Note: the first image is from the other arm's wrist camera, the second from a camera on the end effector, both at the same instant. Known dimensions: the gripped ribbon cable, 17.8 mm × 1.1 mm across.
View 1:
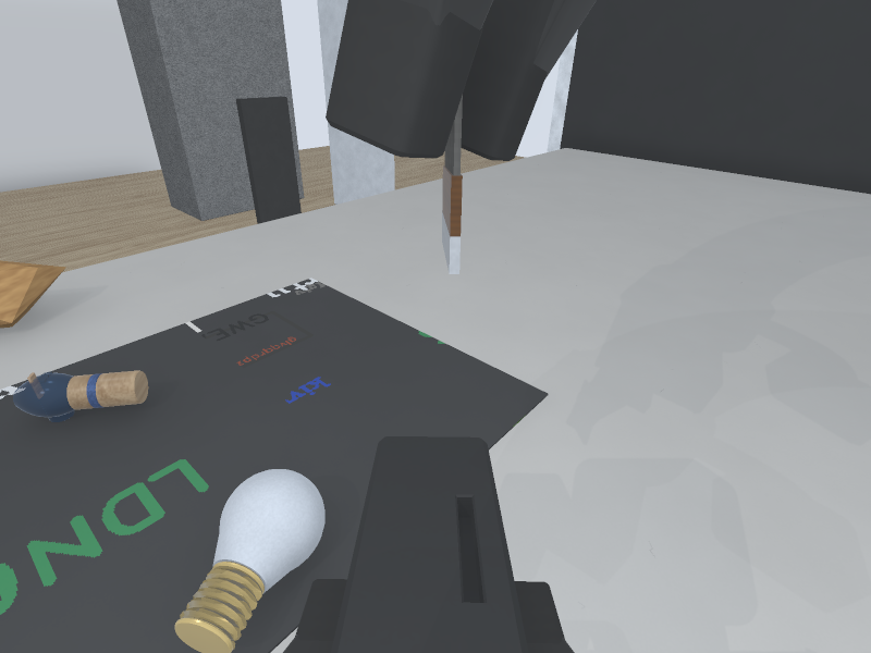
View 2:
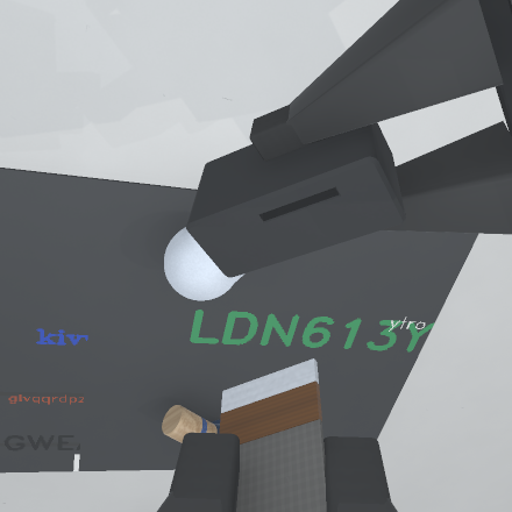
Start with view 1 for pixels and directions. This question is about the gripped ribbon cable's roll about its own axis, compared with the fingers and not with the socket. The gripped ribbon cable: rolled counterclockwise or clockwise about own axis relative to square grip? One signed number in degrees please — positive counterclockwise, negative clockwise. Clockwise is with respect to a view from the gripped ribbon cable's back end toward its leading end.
30
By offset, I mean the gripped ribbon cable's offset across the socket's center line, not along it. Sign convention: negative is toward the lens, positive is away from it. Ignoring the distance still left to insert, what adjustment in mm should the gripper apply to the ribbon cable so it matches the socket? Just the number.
-5.7
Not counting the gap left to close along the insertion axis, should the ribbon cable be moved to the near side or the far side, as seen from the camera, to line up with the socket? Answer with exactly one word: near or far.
near
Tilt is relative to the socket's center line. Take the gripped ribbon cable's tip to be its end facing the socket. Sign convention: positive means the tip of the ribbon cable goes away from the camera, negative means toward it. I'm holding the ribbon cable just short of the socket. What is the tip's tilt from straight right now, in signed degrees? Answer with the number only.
5
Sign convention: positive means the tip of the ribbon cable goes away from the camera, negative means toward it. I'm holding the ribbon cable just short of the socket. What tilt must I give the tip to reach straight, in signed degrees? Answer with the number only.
-5
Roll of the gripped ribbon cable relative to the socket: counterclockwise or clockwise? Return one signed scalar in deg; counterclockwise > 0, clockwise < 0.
2
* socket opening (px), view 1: (468,540)
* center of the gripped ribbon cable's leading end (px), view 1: (449,254)
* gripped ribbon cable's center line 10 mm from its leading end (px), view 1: (451,169)
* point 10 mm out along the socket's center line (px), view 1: (471,476)
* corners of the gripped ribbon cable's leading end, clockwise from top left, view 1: (441,240), (449,240), (459,274), (449,274)
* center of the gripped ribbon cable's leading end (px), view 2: (268,376)
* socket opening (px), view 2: (298,205)
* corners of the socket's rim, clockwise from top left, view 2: (258,215), (335,188), (339,195), (263,222)
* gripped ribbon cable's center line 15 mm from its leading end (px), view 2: (268,471)
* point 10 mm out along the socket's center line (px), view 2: (296,237)
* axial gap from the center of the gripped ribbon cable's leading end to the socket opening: 0.0376 m
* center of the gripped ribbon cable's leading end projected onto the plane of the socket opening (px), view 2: (281,223)
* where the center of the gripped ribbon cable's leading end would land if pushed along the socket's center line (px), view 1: (443,510)
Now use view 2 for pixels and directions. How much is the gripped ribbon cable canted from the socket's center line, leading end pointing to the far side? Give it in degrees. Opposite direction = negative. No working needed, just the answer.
2
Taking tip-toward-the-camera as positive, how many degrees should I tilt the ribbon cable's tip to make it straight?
2 degrees
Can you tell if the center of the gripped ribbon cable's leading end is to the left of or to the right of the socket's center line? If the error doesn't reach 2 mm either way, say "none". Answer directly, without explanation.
left
